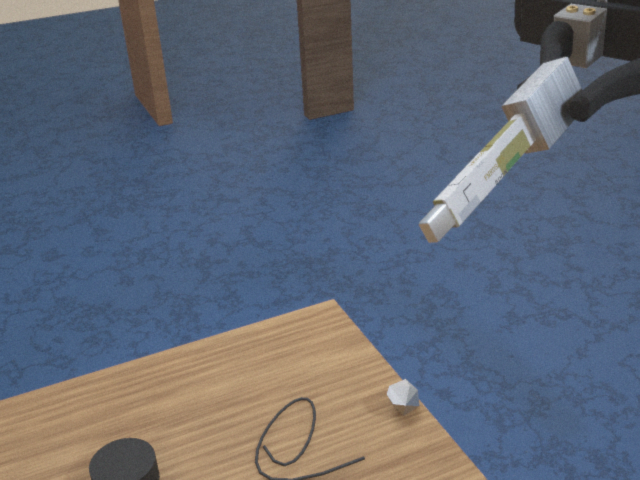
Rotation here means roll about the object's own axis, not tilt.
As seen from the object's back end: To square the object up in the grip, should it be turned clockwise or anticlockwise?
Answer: anticlockwise

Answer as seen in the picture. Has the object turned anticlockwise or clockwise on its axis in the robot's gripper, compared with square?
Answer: anticlockwise

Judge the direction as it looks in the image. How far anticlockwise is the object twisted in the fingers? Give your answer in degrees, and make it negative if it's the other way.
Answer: 25

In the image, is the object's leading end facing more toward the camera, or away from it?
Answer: toward

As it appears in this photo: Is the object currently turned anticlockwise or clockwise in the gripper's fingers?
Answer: anticlockwise
